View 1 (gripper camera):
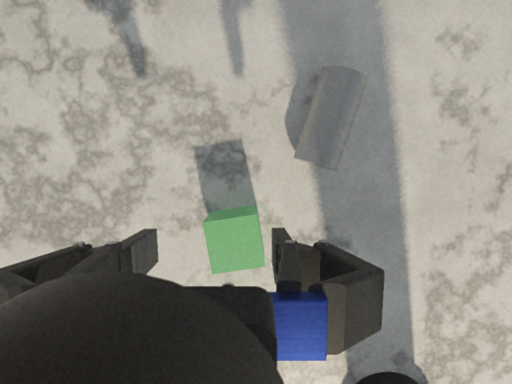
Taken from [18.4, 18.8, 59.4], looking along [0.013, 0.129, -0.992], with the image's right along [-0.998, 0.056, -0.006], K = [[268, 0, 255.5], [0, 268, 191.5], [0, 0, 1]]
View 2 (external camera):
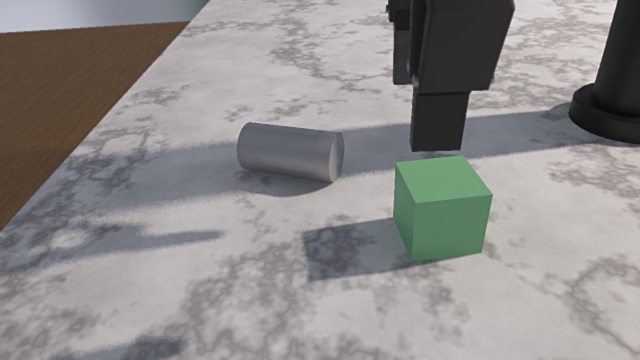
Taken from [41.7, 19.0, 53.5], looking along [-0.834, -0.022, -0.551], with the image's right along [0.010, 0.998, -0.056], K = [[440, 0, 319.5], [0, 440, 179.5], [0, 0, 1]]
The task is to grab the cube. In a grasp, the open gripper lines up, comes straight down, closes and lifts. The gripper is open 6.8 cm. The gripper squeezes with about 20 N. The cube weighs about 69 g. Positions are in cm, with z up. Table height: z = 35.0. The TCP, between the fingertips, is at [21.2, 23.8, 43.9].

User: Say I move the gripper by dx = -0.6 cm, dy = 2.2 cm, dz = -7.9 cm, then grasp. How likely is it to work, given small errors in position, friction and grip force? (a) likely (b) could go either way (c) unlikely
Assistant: a
